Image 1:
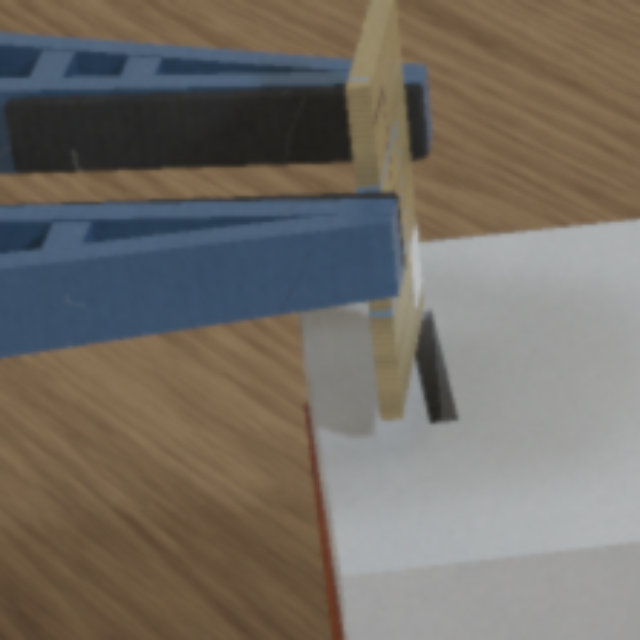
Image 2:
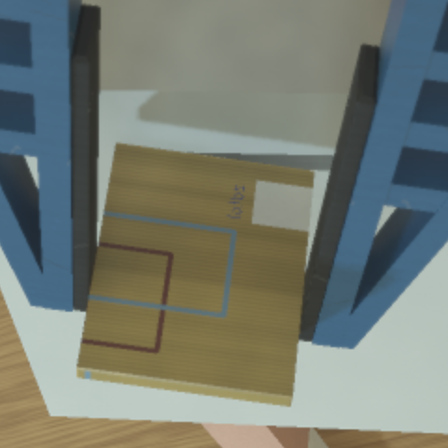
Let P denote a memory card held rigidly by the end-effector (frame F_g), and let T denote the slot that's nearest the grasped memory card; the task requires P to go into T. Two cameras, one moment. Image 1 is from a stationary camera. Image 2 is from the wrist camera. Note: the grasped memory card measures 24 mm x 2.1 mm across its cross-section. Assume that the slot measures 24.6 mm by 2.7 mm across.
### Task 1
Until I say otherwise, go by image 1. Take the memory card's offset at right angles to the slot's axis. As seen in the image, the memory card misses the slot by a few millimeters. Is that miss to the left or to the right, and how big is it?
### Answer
To the left, 3 mm
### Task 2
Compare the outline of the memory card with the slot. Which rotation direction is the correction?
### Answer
Counterclockwise
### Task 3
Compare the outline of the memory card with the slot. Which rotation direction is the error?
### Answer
Clockwise
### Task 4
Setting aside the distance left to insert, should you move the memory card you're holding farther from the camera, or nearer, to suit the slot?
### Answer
Farther
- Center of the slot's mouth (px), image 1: (430, 364)
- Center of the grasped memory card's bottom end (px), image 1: (403, 362)
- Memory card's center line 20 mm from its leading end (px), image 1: (383, 163)
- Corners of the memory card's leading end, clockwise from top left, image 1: (403, 308), (424, 308), (403, 420), (380, 421)
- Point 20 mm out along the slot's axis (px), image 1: (413, 169)
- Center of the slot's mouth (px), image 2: (254, 161)
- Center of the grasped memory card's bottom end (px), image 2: (214, 161)
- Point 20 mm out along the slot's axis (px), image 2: (237, 296)
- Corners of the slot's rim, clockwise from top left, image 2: (153, 151), (354, 155), (354, 171), (156, 166)
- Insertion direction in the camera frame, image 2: [0.10, -0.90, 0.42]
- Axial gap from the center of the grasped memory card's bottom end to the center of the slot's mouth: 3 mm
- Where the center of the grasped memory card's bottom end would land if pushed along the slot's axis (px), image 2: (217, 144)
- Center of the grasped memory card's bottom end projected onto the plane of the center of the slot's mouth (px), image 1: (405, 387)
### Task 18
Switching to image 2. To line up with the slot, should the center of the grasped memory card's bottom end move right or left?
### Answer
Right
